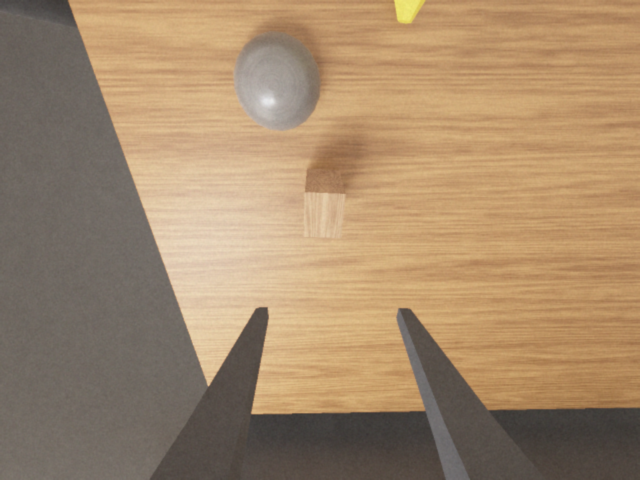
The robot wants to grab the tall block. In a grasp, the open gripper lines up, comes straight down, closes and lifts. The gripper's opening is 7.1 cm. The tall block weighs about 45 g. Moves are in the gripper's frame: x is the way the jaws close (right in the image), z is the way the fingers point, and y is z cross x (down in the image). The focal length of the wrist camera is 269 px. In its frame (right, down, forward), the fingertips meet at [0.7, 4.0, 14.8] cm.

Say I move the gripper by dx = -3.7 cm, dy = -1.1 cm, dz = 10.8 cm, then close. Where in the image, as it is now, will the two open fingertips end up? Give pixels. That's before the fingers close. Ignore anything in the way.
[243, 211] and [325, 212]

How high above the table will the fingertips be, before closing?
4.0 cm

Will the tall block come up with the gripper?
No

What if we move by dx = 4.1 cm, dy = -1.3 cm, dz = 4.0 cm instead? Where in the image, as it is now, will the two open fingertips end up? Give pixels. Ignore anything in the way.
[338, 253] and [445, 254]

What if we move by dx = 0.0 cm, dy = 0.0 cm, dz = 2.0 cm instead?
[273, 287] and [388, 288]

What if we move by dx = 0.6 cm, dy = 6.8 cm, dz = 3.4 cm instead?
[288, 343] and [378, 343]

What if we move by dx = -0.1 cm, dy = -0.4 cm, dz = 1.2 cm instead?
[269, 291] and [391, 292]

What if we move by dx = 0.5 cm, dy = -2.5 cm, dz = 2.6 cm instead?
[280, 248] and [401, 249]

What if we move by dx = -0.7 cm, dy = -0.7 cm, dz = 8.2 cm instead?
[273, 229] and [362, 230]

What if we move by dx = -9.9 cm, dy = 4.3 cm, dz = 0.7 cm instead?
[120, 352] and [231, 353]
